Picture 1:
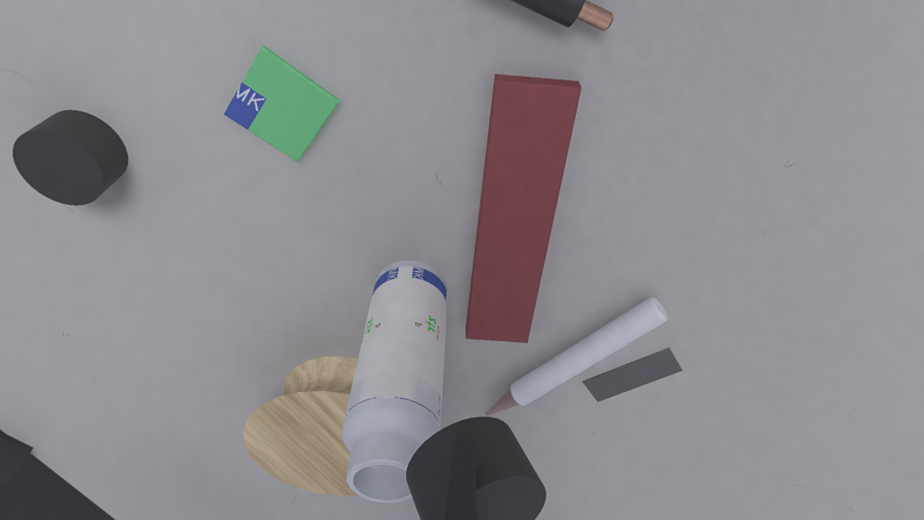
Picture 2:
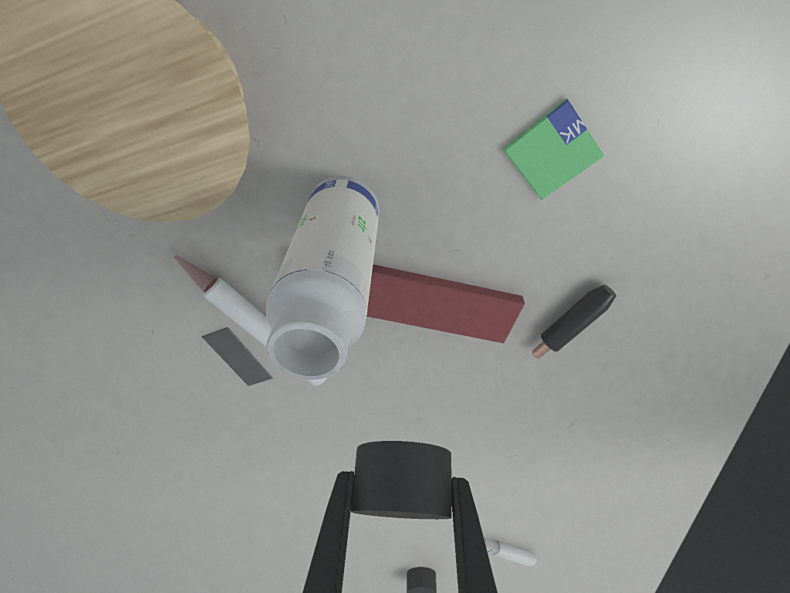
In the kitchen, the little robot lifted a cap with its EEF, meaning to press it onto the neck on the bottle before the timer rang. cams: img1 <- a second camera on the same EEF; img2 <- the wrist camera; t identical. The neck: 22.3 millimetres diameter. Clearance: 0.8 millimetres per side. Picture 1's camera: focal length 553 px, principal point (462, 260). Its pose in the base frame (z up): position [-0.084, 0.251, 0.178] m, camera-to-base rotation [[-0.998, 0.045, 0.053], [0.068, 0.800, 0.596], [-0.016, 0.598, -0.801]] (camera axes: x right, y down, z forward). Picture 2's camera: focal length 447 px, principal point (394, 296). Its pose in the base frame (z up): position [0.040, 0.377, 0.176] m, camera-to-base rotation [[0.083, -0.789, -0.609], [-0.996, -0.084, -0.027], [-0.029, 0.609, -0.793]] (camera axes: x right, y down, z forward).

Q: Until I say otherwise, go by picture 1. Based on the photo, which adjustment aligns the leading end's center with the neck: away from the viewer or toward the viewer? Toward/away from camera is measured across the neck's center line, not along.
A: Away

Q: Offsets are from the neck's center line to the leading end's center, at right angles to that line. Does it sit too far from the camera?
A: No.

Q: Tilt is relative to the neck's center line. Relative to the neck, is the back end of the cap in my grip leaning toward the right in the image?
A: Yes

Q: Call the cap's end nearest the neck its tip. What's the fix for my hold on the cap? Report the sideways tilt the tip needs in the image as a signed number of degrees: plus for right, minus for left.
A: 23°

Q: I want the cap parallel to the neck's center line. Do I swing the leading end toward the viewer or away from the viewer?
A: Toward

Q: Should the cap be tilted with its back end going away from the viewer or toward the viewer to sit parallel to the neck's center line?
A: Away
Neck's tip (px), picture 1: (384, 483)
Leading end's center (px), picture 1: (460, 457)
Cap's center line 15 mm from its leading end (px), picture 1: (486, 512)
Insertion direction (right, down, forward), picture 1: [0.02, -0.60, 0.80]
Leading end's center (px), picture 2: (403, 450)
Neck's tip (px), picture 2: (306, 353)
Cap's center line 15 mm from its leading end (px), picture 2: (401, 507)
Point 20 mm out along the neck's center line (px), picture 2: (290, 412)
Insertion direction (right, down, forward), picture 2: [0.03, -0.61, 0.79]
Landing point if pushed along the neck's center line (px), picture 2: (404, 416)
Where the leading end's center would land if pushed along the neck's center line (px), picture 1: (461, 416)
